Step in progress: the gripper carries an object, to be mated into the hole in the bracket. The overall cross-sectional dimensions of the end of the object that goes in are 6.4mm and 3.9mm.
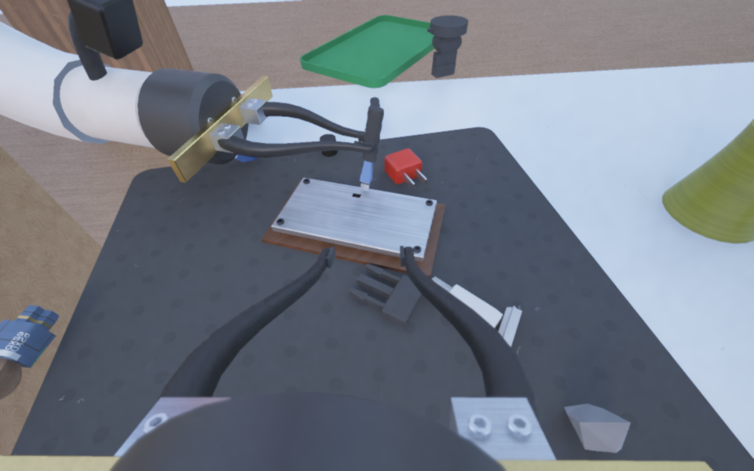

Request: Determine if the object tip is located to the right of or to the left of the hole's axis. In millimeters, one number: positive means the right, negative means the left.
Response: 7

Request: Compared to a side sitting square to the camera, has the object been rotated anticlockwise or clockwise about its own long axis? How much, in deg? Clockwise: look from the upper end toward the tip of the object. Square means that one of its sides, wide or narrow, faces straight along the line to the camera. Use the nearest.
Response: Can't tell exactly from this view: probably between 52° clockwise and 6° clockwise. I'd look again from closer, or from another side.

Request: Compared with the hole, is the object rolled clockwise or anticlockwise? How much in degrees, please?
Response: Can't tell exactly from this view: probably between 28° clockwise and 18° anticlockwise. I'd look again from closer, or from another side.

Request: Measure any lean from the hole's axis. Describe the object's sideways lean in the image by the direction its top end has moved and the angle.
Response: Right, 9°

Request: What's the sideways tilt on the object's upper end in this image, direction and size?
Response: Right, 9°

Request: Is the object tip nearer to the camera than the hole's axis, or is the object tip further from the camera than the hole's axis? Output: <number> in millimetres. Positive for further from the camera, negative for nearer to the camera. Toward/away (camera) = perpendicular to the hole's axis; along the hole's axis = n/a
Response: 5

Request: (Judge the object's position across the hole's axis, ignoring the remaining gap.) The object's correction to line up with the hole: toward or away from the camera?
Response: Toward

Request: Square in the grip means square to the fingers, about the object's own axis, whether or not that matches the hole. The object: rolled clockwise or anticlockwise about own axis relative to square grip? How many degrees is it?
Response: Unclear from this view: probably between 36° clockwise and 10° anticlockwise. A closer look or another angle would help.

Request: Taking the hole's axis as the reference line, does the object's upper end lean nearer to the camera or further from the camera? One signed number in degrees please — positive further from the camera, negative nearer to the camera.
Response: 2

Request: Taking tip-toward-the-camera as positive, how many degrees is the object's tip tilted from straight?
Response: 2 degrees
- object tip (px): (364, 188)
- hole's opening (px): (356, 195)
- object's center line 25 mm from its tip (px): (368, 164)
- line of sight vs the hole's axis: 48°
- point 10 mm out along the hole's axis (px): (355, 186)
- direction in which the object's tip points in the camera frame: [-0.14, 0.68, 0.72]
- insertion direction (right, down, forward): [0.02, 0.66, 0.75]
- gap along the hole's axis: 2 mm
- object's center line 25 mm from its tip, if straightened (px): (363, 164)
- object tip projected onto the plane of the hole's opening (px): (364, 190)
